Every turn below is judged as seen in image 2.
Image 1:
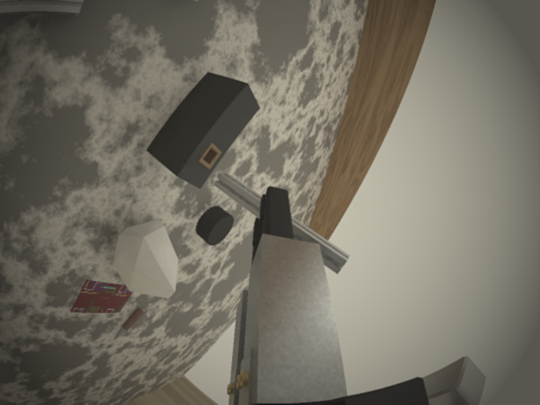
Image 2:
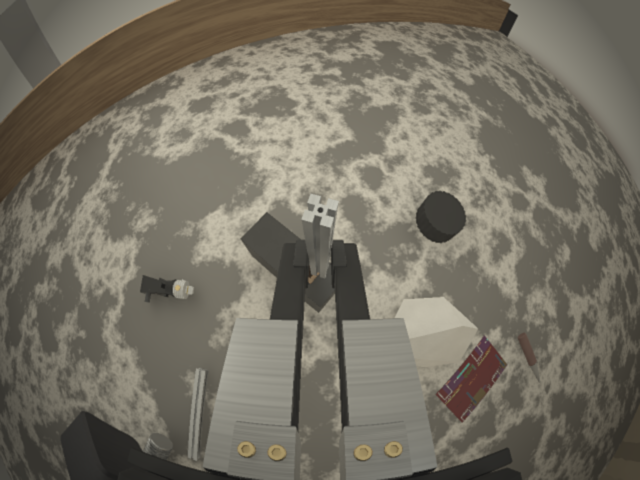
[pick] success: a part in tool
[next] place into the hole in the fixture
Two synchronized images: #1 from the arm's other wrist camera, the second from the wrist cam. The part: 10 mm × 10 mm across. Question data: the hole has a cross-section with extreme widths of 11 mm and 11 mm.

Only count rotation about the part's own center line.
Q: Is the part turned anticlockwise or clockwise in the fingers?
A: clockwise
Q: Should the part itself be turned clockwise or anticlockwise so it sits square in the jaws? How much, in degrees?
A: 17 deg anticlockwise
